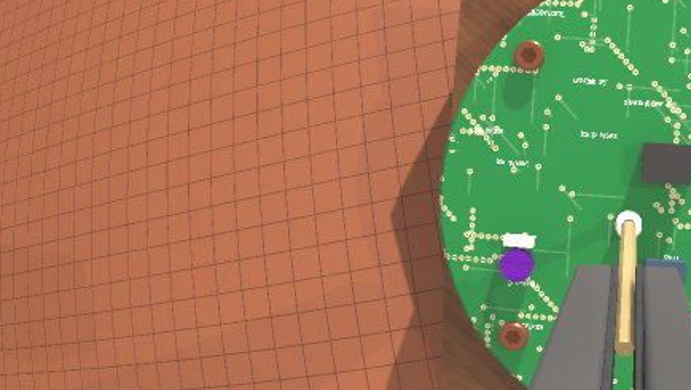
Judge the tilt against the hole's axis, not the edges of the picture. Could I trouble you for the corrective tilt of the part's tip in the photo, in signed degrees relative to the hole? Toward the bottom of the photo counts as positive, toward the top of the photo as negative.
+11°
